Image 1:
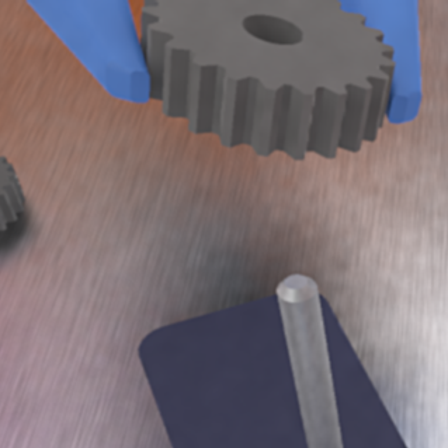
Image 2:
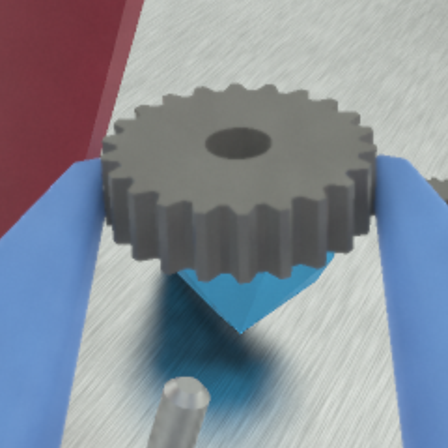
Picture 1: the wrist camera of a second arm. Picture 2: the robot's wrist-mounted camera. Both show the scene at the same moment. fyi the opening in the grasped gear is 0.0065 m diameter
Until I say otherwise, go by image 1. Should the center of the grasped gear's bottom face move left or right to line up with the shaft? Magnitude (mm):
0 mm
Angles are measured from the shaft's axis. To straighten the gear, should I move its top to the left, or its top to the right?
Top to the left
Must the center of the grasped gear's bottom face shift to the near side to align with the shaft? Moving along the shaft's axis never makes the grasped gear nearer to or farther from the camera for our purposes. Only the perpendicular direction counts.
yes
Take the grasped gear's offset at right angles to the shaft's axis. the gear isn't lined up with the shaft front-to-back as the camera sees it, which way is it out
back, away from the camera
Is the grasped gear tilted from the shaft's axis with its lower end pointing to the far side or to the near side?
near side
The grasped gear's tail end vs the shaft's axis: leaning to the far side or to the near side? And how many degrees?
2° to the far side
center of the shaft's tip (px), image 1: (295, 281)
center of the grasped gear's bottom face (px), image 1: (265, 94)
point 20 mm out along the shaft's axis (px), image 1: (270, 142)
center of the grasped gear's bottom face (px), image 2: (240, 207)
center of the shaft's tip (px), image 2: (189, 385)
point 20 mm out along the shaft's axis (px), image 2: (236, 232)
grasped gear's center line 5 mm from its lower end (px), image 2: (239, 163)
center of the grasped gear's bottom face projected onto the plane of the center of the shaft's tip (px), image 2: (182, 398)
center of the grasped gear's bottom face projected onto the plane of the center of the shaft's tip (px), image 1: (296, 269)
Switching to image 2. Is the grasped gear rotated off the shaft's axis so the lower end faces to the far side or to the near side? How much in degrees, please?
3° to the far side
